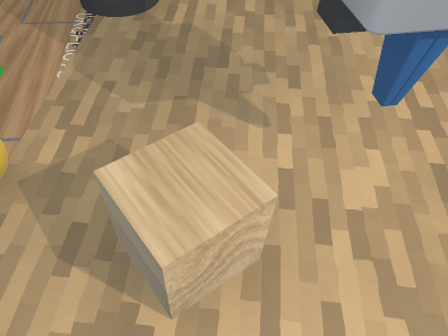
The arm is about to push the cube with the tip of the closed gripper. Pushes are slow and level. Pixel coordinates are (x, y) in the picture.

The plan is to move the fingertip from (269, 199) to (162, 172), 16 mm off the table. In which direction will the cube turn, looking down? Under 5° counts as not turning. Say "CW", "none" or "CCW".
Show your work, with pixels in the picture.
In the picture, it goes mostly left.
The center of mass is at (185, 219). Projected to the push's height, it's at (186, 234).
The push's line passes above the center of mass.
Pushing left, above the center of mass, turns it counterclockwise.
Answer: CCW
